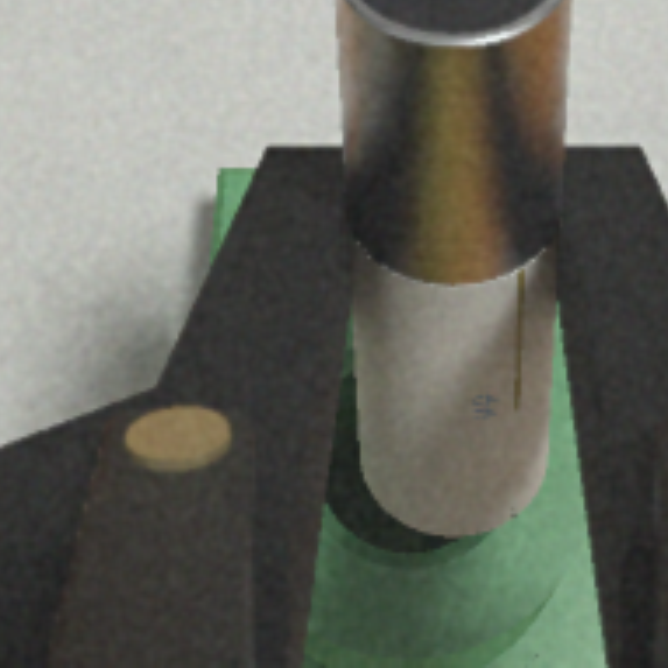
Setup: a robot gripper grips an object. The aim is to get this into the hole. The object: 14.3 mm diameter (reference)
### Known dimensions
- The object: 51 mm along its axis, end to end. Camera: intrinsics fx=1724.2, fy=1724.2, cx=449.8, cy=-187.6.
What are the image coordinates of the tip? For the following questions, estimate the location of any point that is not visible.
(454, 452)
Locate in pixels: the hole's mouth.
(410, 445)
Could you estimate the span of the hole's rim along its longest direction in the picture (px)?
204
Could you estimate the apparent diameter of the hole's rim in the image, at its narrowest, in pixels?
194
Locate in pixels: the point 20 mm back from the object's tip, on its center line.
(453, 283)
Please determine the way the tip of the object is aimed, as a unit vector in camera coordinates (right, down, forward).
[0.00, 0.80, 0.59]
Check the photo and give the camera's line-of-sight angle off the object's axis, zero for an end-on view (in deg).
33
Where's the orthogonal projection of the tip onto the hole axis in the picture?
(411, 432)
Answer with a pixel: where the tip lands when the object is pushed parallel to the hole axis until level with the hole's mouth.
(451, 464)
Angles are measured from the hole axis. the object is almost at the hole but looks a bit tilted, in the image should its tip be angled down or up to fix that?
its tip should be angled up.
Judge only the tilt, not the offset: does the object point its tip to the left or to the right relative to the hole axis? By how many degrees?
2° right
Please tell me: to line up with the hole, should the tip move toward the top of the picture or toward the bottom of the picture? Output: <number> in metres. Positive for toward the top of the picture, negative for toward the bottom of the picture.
0.001
